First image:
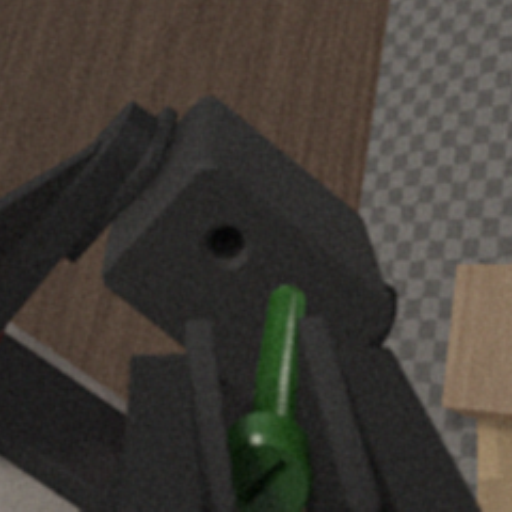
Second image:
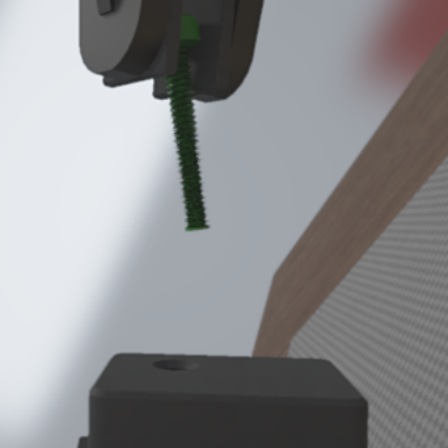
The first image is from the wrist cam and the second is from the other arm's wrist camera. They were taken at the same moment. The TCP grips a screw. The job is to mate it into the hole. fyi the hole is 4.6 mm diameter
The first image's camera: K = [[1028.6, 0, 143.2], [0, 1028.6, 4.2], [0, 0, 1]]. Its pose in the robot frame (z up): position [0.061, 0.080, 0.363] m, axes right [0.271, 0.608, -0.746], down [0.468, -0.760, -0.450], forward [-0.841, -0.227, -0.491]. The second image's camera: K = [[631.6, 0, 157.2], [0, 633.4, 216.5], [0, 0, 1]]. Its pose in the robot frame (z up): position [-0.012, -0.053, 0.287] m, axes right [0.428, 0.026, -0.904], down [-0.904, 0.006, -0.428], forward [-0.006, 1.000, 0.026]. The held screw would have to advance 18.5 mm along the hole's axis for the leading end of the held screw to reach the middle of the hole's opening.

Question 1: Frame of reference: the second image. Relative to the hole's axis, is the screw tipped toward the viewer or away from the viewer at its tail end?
Toward
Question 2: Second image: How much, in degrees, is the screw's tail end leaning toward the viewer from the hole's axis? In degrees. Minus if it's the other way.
3
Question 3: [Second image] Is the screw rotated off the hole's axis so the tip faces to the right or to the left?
Right
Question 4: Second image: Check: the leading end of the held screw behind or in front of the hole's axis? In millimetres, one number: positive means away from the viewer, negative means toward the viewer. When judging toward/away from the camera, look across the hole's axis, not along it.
6.3
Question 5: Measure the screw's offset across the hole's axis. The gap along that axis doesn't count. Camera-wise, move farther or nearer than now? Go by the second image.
Nearer
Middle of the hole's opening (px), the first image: (226, 246)
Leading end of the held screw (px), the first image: (288, 302)
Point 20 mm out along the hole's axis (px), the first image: (229, 334)
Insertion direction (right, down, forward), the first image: [0.06, -0.24, 0.97]
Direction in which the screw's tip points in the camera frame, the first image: [0.20, -0.18, 0.96]
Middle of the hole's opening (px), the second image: (175, 364)
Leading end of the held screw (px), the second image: (197, 229)
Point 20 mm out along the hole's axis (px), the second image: (177, 218)
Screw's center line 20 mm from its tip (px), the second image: (180, 93)
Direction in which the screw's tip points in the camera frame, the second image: [0.13, 0.99, 0.03]
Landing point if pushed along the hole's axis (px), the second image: (195, 355)
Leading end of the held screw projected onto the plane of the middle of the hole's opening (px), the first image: (277, 224)
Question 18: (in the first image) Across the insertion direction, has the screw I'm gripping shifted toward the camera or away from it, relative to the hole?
It has shifted toward the camera.
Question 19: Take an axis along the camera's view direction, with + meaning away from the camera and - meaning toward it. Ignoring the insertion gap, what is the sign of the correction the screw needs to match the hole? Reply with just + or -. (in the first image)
+
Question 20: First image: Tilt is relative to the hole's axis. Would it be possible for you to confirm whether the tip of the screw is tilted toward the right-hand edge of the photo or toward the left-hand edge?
It is tilted toward the right-hand edge.
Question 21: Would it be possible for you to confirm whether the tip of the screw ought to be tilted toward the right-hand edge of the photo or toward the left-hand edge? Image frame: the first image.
It ought to be tilted toward the left-hand edge.
